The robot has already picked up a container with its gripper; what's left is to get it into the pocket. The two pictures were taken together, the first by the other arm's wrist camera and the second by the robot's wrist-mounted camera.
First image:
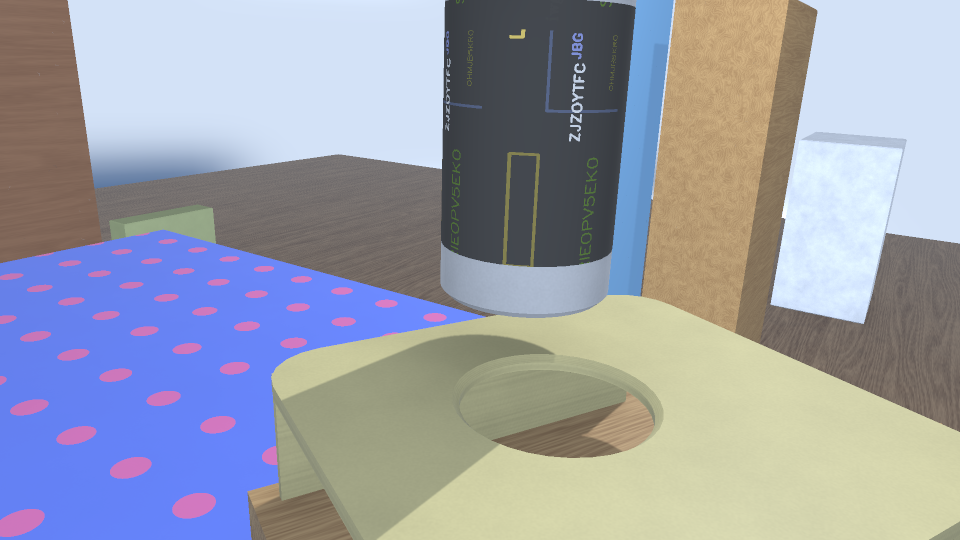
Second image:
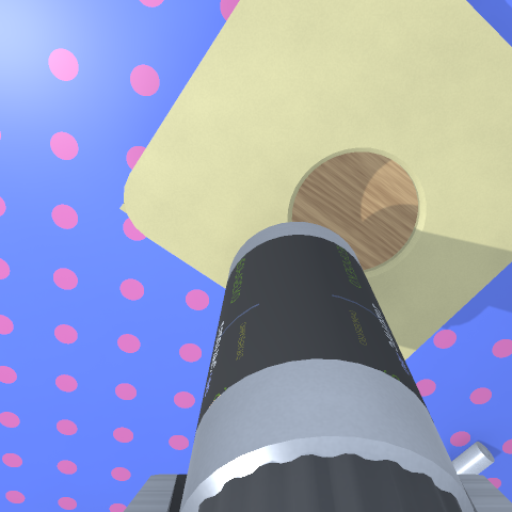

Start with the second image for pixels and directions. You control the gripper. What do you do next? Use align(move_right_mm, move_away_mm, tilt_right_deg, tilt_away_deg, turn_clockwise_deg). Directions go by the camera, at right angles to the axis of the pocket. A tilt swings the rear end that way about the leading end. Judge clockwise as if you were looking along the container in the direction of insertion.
align(31.7, -10.4, 0, 0, 0)
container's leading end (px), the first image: (523, 289)
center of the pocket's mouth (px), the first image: (556, 398)
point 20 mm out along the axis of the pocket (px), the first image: (561, 332)
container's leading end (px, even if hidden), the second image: (294, 282)
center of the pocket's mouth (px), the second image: (356, 217)
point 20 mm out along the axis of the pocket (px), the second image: (366, 234)
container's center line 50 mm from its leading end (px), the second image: (303, 361)
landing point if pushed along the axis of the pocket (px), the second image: (292, 261)
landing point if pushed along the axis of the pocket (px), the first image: (520, 349)
